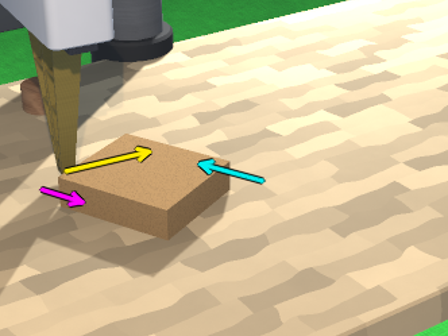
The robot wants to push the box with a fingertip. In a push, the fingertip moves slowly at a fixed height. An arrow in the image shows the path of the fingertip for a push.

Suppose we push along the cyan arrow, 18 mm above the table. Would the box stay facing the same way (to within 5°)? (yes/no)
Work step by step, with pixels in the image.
The push goes from (262, 180) to (200, 164).
In the image, it goes mostly left.
The center of mass is at (145, 183). Projected to the push's height, it's at (145, 178).
The push's line passes above the center of mass.
Pushing left, above the center of mass, turns it counterclockwise.
Answer: no
